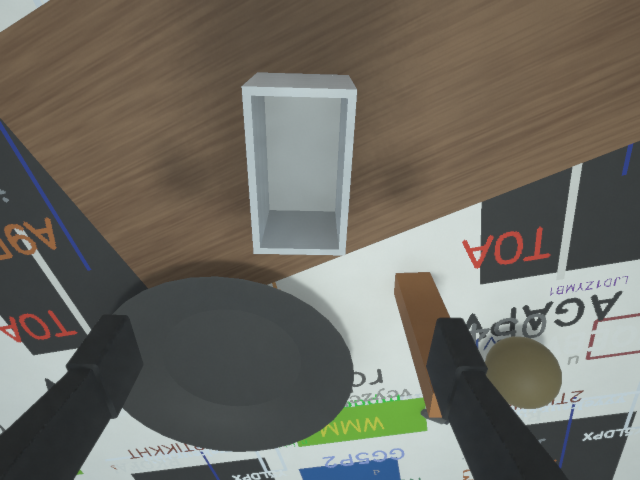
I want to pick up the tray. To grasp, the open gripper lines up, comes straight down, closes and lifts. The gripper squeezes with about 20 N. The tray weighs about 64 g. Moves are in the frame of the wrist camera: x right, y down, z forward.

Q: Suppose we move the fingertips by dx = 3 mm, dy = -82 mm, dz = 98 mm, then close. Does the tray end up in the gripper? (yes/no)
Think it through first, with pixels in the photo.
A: Open fingertips: (219, 166) and (389, 169)
Their height above the table: 18 mm
Way in: clear.
The fingers overlap it by 36 mm from their tips.
Width at the pads: 53 mm
Once gripped, the pads press on it head-on.
Weight: about 64 g
Center of mass: (301, 161), 6 mm horizontally from the middle of where it's gripped
The pads can hold that.
Answer: yes
